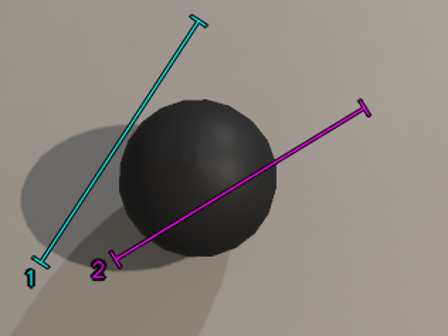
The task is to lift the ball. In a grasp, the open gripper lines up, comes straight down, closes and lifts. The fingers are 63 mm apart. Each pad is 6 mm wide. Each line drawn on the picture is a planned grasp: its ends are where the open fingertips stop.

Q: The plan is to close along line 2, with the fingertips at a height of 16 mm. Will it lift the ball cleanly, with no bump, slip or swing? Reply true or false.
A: true
